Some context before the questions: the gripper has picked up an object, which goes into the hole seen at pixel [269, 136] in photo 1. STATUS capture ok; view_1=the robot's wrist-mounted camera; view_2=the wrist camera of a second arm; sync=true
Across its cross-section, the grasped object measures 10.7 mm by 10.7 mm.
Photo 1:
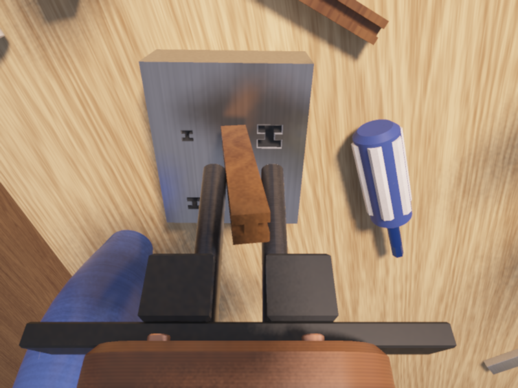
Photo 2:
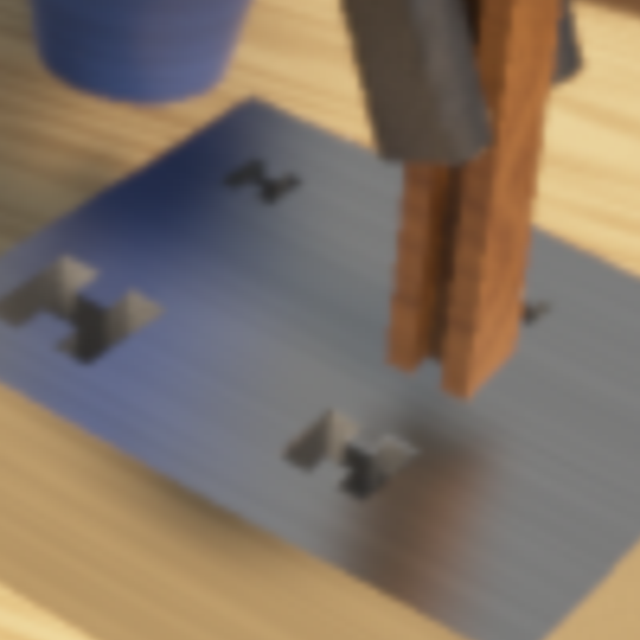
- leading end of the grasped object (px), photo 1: (233, 136)
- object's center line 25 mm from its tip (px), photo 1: (238, 163)
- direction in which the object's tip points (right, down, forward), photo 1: [-0.13, -0.54, 0.83]
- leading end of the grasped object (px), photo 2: (450, 355)
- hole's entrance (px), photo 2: (348, 453)
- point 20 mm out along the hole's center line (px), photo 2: (375, 304)
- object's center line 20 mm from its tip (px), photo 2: (466, 217)
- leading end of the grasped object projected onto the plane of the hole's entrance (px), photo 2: (442, 395)
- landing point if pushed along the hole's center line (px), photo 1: (234, 131)

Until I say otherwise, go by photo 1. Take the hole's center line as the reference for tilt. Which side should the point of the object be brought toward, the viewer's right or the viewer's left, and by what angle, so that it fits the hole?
The viewer's right, 8°

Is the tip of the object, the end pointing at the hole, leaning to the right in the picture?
No

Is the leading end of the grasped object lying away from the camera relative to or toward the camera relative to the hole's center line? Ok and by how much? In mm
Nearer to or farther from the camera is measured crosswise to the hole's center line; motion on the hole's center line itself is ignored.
toward, 2 mm

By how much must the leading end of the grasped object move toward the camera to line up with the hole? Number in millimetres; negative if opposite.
-2
